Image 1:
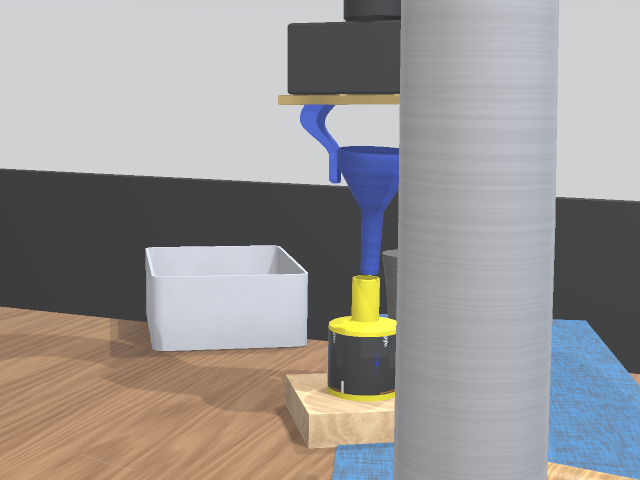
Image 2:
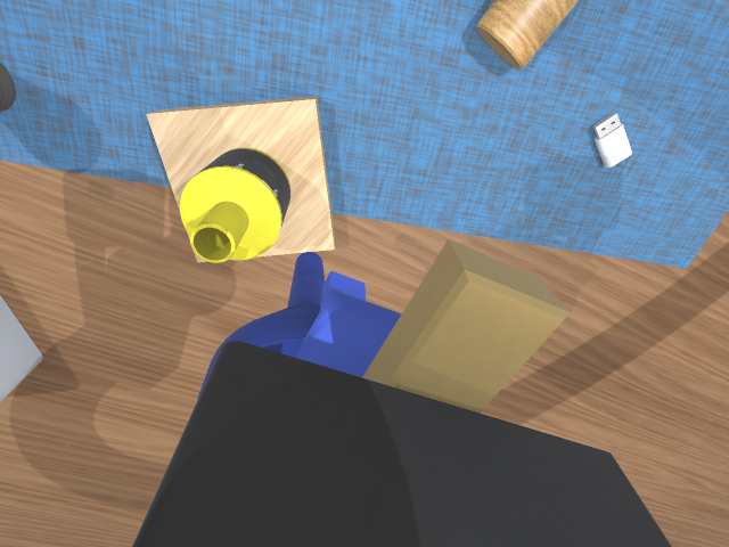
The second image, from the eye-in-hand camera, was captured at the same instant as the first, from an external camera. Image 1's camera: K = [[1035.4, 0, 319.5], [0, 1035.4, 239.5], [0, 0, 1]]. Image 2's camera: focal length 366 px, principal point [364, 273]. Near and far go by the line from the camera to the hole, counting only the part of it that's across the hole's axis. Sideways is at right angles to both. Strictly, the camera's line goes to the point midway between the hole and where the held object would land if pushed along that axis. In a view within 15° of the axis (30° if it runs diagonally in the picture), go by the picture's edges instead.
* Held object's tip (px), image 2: [309, 263]

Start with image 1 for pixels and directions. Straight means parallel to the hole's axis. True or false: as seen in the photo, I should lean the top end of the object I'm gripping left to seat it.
True
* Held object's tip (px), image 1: [369, 272]
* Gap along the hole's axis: 11 mm
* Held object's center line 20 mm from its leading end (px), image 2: [308, 289]
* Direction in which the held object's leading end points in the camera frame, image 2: [-0.11, -0.48, 0.87]
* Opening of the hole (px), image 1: [366, 277]

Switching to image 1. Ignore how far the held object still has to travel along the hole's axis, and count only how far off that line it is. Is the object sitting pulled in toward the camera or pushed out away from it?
Pulled in toward the camera, 42 mm.

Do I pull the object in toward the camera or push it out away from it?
Push it out away from the camera, 42 mm.

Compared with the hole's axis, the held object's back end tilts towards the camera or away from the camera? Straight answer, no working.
Towards
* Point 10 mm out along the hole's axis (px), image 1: [366, 263]
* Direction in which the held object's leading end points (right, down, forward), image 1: [-0.04, 0.98, 0.19]
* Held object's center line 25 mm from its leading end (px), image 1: [371, 233]
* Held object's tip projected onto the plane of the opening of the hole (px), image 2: [311, 252]
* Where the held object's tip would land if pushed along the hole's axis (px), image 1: [368, 289]

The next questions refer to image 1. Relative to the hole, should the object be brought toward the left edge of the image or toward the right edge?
It should be brought toward the left edge.

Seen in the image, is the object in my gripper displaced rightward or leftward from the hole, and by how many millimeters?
Rightward, 2 mm
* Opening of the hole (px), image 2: [212, 244]
